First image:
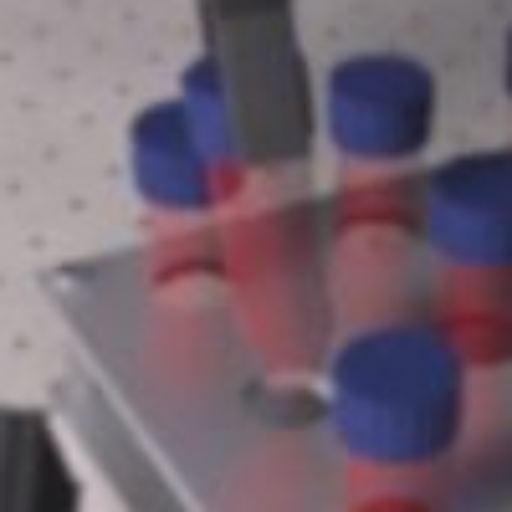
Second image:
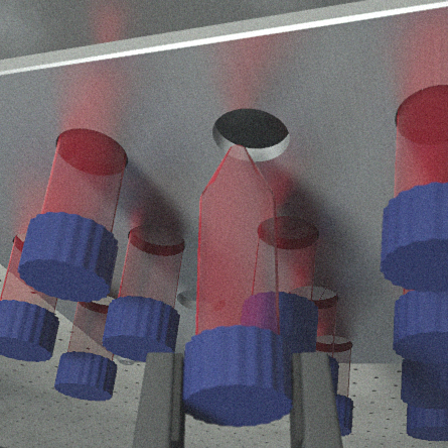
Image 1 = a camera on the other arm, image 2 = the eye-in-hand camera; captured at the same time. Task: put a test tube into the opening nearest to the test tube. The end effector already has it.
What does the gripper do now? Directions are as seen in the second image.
Tilt the test tube's rear end 6 degrees left and 7 degrees away from the camera, pivoting on its leading end. Shift the test tube 2.2 mm right and 1.6 mm toward the camera. Then push it straight in.
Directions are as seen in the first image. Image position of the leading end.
[299, 394]
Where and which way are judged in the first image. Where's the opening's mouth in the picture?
[288, 399]
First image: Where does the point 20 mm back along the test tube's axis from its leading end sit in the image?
[280, 283]
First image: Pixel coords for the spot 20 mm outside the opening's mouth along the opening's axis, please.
[285, 296]
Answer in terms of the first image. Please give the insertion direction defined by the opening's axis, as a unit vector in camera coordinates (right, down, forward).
[-0.06, 0.75, 0.66]
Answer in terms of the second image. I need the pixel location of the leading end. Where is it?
[237, 151]
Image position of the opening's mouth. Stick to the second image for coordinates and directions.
[250, 136]
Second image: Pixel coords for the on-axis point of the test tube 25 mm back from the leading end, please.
[237, 255]
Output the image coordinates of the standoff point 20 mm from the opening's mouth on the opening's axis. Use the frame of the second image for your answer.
[239, 224]
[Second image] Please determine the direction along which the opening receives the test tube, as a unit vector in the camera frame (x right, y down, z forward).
[0.11, -0.95, 0.31]
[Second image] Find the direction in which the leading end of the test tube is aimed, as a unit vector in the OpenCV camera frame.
[0.00, -0.91, 0.41]
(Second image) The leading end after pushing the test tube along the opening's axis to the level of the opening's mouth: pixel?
[239, 140]
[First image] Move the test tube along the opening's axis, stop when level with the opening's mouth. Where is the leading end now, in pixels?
[299, 407]
